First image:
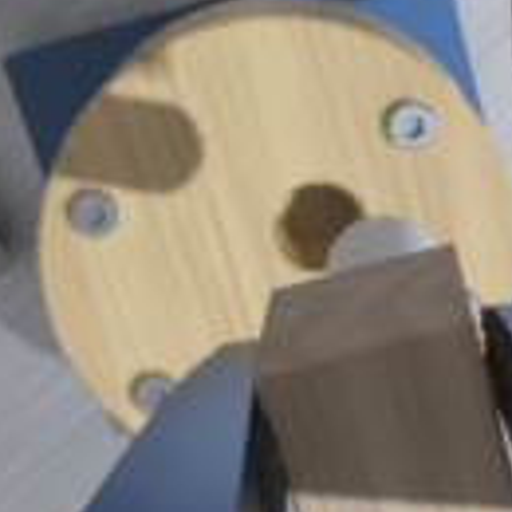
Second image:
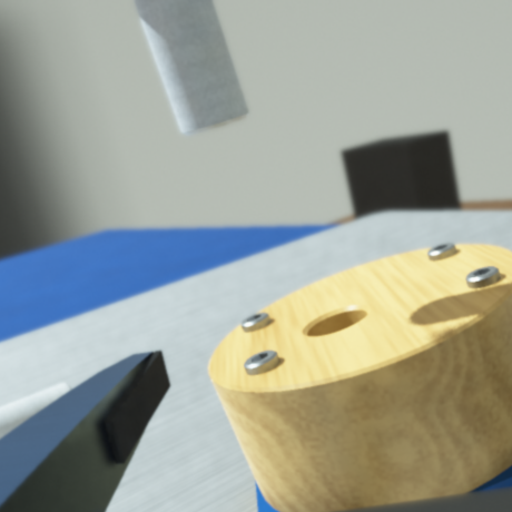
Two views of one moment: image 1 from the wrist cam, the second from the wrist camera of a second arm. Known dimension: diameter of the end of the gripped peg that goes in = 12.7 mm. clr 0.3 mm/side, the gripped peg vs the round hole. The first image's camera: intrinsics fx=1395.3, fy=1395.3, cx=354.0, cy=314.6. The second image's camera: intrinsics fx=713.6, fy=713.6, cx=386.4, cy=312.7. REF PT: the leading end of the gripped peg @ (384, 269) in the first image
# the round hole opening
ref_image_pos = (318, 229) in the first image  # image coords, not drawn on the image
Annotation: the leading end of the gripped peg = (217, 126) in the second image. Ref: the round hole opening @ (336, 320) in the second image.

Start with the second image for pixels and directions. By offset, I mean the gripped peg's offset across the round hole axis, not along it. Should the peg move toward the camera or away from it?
away

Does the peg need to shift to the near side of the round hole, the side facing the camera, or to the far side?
far

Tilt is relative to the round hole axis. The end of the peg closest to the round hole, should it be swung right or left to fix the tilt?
It should be swung right.

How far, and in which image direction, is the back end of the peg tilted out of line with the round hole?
2° to the right

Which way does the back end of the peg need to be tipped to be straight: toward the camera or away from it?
The back end needs to be tipped away from the camera.

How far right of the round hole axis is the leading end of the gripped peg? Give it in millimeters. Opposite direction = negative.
-8.2

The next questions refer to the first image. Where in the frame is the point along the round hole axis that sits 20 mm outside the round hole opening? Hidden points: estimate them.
(321, 269)

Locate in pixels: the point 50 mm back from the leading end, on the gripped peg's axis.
(389, 437)

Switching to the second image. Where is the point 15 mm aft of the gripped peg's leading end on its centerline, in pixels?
(187, 40)

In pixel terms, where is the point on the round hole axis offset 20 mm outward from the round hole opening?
(302, 230)

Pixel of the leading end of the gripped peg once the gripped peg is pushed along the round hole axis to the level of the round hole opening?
(301, 341)

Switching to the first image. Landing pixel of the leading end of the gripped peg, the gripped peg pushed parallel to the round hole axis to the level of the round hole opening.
(365, 180)

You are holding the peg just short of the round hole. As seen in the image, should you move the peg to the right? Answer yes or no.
No

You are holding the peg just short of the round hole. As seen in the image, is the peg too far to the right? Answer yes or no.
Yes
